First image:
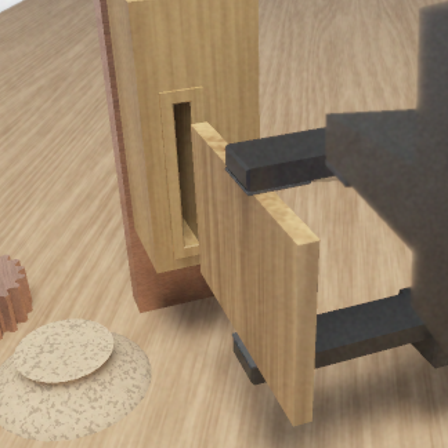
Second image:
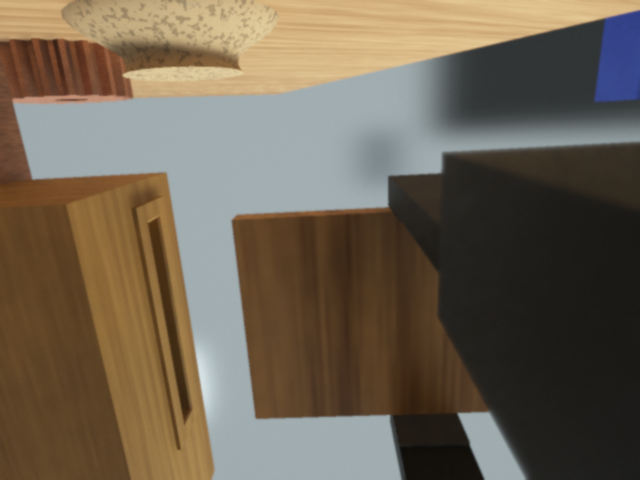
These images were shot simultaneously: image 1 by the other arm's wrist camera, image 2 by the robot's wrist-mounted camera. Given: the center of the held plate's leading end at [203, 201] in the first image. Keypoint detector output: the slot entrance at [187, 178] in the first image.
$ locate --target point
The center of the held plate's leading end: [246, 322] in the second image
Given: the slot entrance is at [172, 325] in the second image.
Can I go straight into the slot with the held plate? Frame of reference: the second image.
Yes. It's lined up and straight, so push it straight in.
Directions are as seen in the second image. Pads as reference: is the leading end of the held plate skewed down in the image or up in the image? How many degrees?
0 degrees
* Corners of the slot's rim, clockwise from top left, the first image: [173, 104], [190, 102], [200, 244], [185, 247]
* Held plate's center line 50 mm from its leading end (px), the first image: [254, 271]
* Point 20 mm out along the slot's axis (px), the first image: [203, 200]
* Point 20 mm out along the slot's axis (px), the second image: [243, 322]
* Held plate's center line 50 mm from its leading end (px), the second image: [428, 314]
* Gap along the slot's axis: 20.7 mm
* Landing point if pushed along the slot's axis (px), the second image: [172, 324]
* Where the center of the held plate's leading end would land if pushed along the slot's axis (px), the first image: [187, 178]
